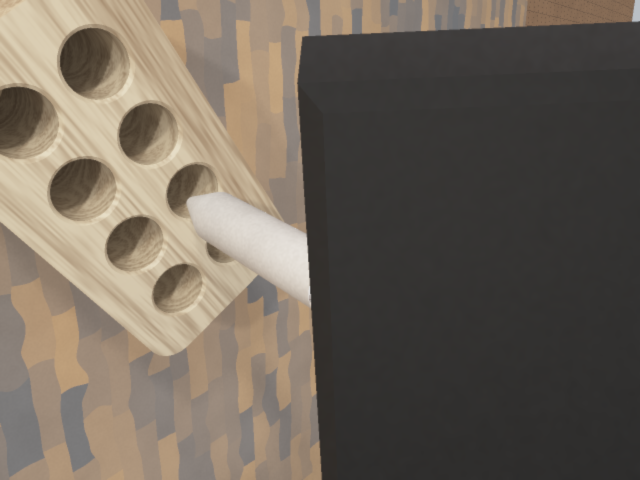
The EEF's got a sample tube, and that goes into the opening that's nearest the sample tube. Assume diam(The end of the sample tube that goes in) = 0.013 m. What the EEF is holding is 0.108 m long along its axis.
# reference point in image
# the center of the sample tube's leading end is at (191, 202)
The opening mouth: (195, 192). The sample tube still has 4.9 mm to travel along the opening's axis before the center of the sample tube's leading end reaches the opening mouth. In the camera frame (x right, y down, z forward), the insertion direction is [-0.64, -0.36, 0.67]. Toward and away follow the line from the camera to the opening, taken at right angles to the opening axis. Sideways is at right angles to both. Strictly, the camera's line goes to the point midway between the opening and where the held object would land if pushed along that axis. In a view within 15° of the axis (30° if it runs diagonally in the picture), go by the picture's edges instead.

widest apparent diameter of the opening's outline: 57 px
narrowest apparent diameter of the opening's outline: 48 px
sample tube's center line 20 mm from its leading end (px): (235, 228)
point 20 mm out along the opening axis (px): (235, 217)
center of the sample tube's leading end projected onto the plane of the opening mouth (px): (182, 196)
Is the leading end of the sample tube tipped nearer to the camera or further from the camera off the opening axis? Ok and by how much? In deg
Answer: nearer, 1°
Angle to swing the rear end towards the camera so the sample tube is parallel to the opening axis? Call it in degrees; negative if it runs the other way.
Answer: 1
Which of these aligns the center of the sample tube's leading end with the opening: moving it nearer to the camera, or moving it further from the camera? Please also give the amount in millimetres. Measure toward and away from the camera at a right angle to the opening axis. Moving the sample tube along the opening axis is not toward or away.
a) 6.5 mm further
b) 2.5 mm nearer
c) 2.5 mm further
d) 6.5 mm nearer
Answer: c
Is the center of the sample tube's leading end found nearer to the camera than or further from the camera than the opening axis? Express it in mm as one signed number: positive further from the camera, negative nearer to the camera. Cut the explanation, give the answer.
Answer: -2.5
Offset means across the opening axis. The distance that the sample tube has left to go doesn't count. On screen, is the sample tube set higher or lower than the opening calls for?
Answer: lower
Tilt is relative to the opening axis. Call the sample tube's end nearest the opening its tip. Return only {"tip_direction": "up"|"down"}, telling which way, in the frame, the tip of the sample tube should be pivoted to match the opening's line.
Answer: {"tip_direction": "up"}
